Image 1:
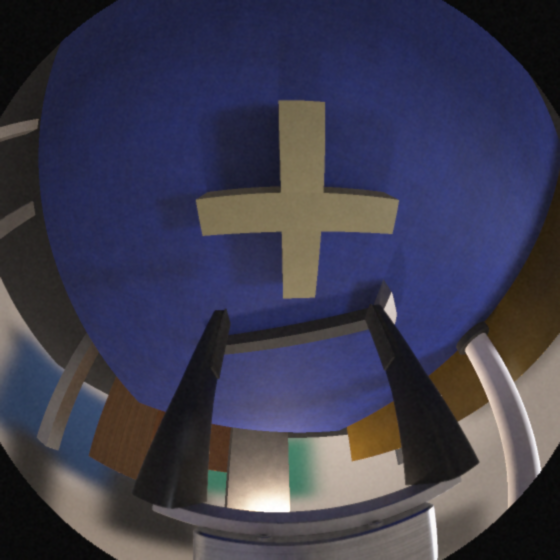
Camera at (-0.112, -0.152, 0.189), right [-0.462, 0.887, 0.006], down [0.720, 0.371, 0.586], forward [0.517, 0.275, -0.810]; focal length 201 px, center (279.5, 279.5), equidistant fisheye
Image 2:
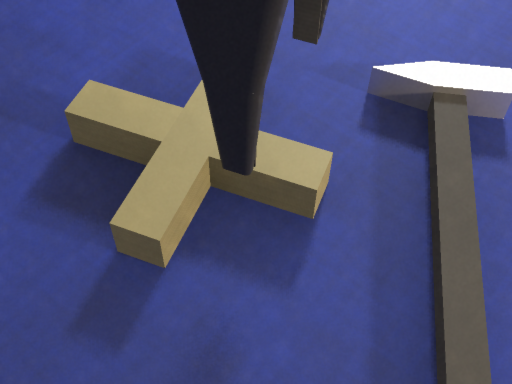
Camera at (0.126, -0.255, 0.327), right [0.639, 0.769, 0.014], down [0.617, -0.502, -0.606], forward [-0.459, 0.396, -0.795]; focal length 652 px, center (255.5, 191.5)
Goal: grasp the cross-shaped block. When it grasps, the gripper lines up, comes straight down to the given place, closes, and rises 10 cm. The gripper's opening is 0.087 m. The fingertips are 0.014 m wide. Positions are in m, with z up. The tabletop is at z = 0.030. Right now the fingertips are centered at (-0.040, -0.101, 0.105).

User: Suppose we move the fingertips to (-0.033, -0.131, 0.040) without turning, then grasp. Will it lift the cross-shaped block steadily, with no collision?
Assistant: No.

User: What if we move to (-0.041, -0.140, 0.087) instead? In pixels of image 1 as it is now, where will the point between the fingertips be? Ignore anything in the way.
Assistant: (242, 273)

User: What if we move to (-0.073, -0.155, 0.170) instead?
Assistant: (176, 355)

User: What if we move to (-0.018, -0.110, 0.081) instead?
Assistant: (270, 307)

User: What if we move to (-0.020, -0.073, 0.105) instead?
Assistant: (317, 343)

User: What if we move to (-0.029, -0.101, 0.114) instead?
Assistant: (291, 337)

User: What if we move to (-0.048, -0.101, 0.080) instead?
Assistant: (302, 281)

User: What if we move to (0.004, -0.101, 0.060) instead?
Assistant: (270, 309)
